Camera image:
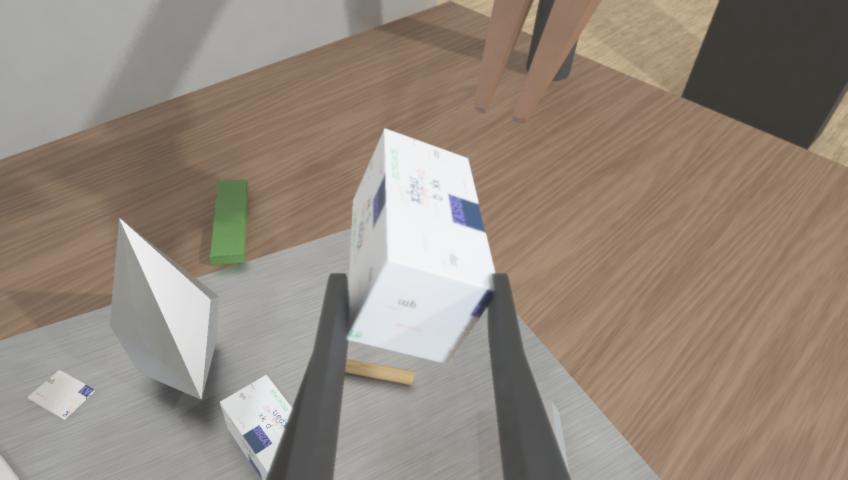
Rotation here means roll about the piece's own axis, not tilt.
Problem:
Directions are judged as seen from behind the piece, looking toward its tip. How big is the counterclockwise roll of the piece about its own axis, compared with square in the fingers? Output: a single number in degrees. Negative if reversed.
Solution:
-23.5
